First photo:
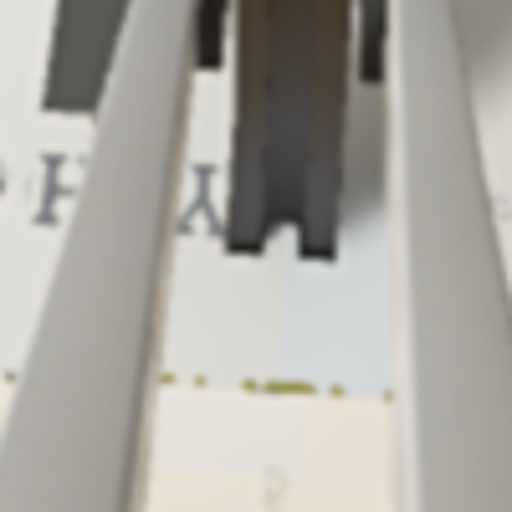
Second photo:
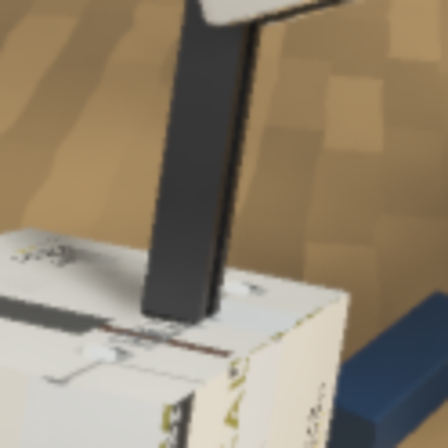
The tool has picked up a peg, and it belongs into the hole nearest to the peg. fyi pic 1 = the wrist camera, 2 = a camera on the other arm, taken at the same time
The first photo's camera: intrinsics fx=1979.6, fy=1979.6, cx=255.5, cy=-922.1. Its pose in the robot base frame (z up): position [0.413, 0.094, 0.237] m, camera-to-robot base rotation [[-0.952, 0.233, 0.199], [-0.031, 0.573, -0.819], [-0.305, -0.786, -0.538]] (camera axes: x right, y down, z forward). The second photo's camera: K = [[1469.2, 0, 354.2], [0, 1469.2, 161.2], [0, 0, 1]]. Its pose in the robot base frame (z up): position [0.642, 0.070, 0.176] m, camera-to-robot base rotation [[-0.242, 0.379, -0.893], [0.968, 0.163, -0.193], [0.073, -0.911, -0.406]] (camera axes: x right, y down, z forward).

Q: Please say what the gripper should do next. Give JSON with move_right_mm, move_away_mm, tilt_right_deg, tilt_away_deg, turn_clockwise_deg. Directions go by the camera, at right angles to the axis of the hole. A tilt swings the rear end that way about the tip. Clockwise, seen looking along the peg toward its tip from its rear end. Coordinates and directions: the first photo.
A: {"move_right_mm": -0.1, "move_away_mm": -0.2, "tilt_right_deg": 0, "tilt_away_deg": 0, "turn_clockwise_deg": 0}
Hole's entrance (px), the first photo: (284, 198)
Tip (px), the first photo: (284, 194)
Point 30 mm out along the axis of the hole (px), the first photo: (292, 10)
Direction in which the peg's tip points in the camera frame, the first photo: [-0.01, 0.81, 0.58]
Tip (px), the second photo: (179, 315)
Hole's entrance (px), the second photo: (180, 316)
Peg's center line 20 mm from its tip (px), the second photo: (199, 179)
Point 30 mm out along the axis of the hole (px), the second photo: (211, 111)
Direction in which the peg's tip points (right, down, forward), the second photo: [-0.16, 0.98, 0.10]
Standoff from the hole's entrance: 0.2 mm
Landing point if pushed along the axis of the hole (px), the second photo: (179, 316)
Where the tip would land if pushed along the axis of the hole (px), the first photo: (284, 195)
